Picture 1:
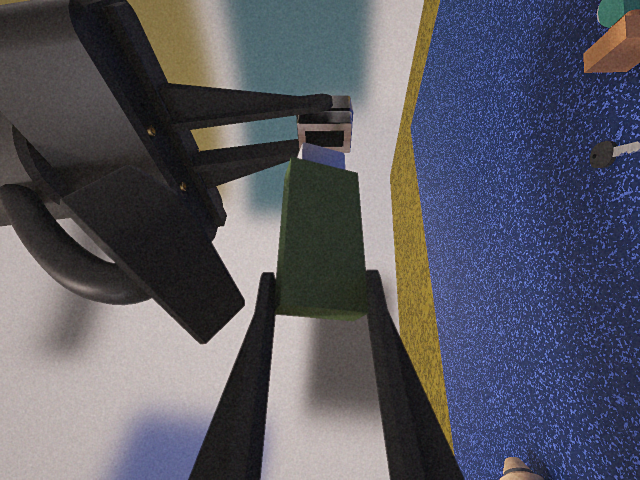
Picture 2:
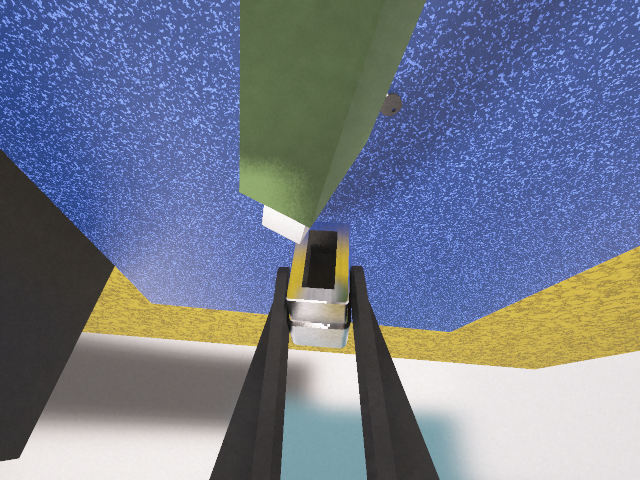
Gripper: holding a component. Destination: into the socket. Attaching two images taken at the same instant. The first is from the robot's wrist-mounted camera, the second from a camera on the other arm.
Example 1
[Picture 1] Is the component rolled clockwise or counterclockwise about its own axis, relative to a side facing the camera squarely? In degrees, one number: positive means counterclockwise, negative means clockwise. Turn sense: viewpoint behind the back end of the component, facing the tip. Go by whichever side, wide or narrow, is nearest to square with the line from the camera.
-19

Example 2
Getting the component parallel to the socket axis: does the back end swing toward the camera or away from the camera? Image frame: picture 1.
toward

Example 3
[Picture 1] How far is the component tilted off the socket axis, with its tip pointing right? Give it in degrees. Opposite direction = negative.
-1

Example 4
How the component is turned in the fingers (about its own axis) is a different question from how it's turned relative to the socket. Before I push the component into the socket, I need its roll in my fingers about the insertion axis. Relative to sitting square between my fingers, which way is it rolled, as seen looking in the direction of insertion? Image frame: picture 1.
Clockwise

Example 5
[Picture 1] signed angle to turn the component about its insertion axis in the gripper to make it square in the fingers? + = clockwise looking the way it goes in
-19°

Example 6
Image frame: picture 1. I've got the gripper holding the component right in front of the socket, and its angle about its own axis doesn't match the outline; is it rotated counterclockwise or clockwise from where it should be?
It's rotated 20° clockwise from where it should be.

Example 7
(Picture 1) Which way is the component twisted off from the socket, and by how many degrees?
Clockwise, 20°

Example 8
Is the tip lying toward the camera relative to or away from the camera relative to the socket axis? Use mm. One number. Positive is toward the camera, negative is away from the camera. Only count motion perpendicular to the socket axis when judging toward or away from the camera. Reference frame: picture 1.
4
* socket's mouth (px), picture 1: [324, 139]
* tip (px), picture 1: [320, 154]
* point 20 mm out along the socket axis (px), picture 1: [324, 158]
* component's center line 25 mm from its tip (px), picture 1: [320, 196]
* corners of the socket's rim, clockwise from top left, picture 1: [304, 130], [344, 130], [343, 146], [305, 147]
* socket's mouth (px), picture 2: [320, 257]
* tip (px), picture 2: [301, 207]
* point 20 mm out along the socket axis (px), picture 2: [319, 210]
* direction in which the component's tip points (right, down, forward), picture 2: [-0.23, 0.58, 0.78]
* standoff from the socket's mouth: 23 mm
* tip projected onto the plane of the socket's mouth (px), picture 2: [306, 261]
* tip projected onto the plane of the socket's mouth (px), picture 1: [321, 131]
